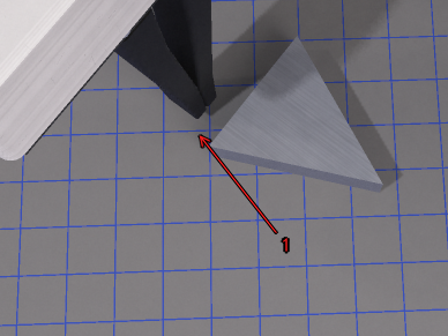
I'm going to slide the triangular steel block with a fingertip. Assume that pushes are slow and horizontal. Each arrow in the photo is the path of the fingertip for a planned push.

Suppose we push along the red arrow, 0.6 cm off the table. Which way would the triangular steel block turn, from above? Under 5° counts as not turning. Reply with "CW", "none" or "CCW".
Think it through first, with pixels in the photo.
The push goes from [276, 232] to [200, 136].
In the photo, it goes mostly up.
The center of mass is at [296, 126].
The push's line passes left of the center of mass.
Pushing up, left of the center of mass, turns it clockwise.
Answer: CW
